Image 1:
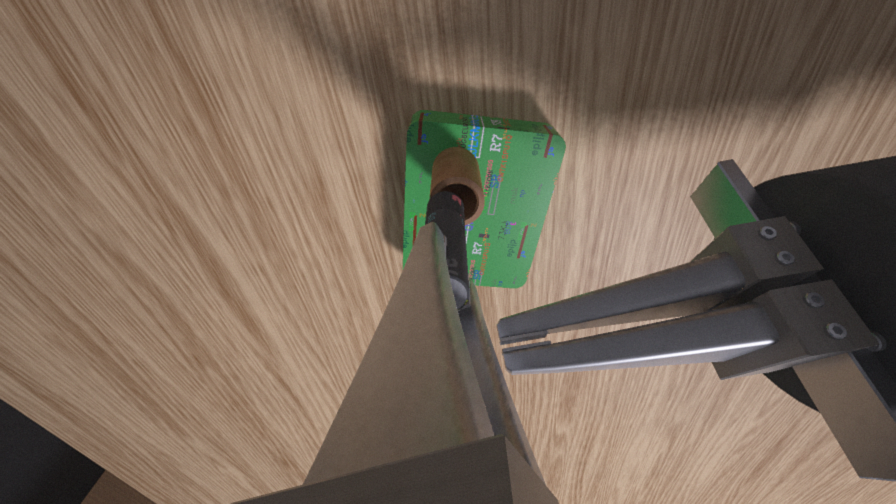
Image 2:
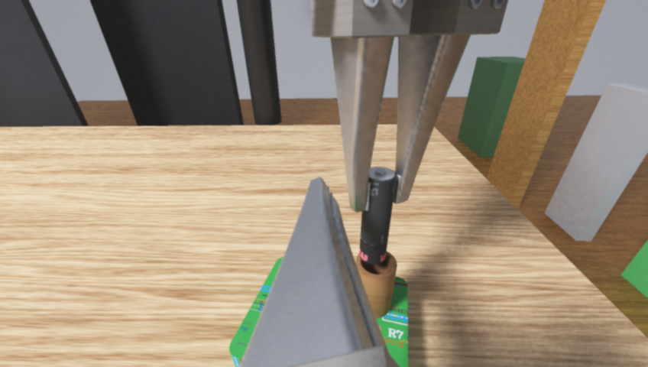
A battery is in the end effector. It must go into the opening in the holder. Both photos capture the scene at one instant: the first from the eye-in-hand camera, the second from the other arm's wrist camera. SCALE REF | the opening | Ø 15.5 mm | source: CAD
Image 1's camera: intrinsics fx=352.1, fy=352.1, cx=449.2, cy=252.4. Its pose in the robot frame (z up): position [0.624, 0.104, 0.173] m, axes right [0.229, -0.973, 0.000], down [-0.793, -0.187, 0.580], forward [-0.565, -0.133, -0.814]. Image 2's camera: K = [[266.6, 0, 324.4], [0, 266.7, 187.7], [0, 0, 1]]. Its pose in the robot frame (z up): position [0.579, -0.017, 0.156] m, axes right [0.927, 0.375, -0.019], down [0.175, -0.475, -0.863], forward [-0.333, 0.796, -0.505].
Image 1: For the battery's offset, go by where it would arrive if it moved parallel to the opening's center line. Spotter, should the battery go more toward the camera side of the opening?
Yes
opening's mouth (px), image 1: (456, 202)
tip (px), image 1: (445, 207)
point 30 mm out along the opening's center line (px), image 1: (458, 247)
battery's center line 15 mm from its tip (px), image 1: (444, 228)
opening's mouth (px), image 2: (376, 261)
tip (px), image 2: (372, 255)
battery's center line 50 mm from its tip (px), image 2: (380, 173)
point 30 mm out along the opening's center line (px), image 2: (381, 215)
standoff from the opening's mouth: 0 mm
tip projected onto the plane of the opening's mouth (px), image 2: (372, 255)
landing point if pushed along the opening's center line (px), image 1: (445, 207)
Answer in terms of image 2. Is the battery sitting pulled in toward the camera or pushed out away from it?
Pushed out away from the camera, 4 mm.
